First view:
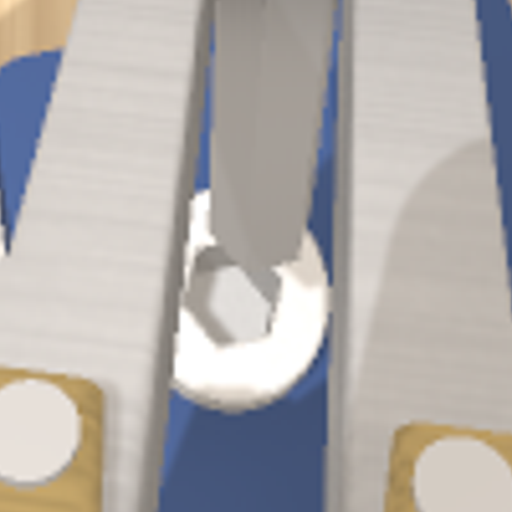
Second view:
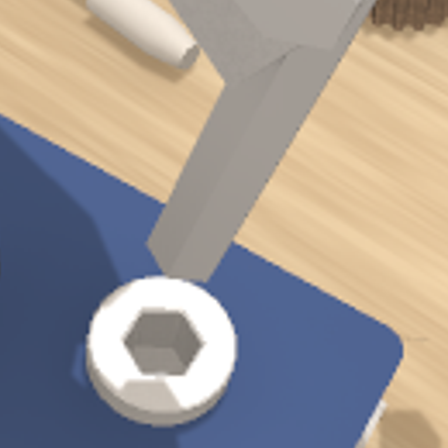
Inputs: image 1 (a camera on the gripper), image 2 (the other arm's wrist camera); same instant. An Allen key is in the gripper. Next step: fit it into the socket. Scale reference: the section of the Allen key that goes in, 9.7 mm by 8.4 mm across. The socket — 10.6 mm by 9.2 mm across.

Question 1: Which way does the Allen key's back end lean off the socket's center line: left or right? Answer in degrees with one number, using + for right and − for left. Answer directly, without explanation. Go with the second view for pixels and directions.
+7
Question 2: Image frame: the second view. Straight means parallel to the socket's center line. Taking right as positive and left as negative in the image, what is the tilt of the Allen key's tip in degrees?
-7°
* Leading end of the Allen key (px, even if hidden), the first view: [259, 221]
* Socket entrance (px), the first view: [233, 289]
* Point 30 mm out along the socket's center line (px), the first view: [264, 205]
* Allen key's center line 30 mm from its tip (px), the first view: [271, 72]
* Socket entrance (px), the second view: [163, 341]
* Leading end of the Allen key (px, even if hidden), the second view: [185, 250]
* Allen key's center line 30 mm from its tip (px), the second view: [256, 118]
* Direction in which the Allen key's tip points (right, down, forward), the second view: [-0.26, 0.47, 0.84]
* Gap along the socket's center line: 0.0253 m
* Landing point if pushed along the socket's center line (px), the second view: [162, 341]
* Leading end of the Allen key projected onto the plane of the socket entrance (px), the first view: [233, 291]
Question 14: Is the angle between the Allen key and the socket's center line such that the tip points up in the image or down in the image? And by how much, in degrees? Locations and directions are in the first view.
Down, 6°
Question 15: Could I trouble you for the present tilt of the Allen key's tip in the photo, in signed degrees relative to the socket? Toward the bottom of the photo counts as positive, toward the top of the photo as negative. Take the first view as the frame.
+6°
